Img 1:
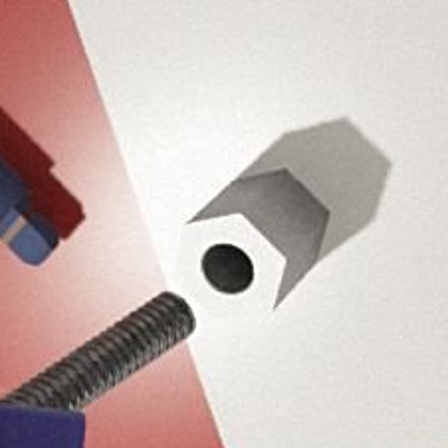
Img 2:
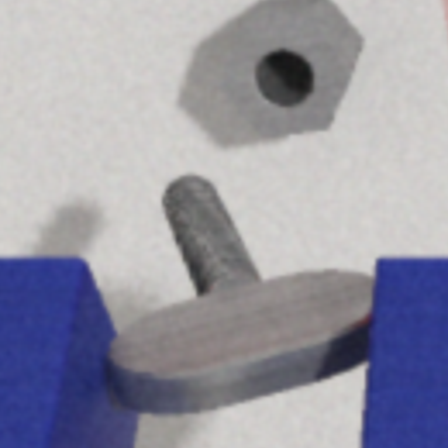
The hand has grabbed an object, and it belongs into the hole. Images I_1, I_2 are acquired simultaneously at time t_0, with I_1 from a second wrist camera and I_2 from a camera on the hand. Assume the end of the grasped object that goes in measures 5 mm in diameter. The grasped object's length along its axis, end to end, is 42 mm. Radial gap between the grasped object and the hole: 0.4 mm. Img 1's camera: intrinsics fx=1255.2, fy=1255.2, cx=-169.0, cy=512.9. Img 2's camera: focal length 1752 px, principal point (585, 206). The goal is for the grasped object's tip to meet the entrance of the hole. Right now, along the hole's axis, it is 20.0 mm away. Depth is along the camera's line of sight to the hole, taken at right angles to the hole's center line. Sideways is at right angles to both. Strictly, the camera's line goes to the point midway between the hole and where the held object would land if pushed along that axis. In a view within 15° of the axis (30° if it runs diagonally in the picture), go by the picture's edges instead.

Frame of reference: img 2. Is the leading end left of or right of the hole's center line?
Left

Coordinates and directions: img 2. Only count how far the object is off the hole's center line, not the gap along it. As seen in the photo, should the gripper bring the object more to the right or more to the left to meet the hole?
It should bring it more to the right.

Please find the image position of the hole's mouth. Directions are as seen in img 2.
(284, 79)

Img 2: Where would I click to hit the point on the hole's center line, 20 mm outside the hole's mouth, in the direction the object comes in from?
(247, 144)

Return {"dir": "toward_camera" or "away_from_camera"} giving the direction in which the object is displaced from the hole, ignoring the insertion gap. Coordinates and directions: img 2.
{"dir": "away_from_camera"}

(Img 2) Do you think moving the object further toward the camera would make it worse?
No

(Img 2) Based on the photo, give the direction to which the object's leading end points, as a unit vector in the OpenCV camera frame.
[-0.33, -0.28, 0.90]

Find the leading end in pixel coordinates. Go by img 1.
(178, 312)

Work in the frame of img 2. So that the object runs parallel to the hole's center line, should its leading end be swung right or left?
Right

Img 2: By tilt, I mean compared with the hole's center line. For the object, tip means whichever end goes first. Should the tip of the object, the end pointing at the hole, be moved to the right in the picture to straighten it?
Yes

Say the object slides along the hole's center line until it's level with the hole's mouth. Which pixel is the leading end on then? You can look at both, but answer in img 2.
(232, 129)

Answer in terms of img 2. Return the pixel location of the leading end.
(189, 199)

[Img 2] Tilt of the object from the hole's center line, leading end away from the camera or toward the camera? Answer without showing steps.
Away

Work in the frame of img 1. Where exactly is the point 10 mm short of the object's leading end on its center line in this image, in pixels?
(97, 366)

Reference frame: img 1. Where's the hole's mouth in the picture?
(227, 269)

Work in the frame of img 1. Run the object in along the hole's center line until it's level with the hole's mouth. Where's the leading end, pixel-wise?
(269, 221)

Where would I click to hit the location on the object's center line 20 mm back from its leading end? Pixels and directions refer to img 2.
(222, 271)

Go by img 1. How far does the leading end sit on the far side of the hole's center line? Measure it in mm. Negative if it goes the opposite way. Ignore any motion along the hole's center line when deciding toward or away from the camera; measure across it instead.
-7.5

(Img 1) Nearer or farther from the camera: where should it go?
farther

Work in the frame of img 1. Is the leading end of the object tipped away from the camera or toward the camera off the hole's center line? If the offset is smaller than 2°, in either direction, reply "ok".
Toward

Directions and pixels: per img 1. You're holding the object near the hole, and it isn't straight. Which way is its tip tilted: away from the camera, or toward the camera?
toward
